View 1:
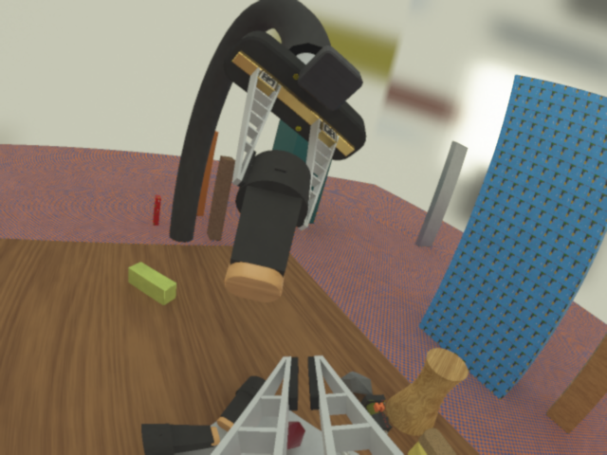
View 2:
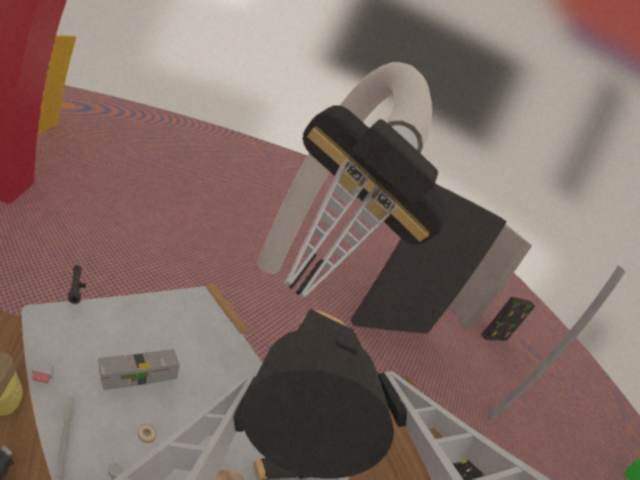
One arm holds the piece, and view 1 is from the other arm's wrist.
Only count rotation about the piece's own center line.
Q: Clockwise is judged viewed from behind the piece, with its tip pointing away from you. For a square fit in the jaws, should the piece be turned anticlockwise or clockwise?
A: Anticlockwise

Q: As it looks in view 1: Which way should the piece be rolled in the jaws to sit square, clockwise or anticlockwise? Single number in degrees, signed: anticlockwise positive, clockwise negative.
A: -29
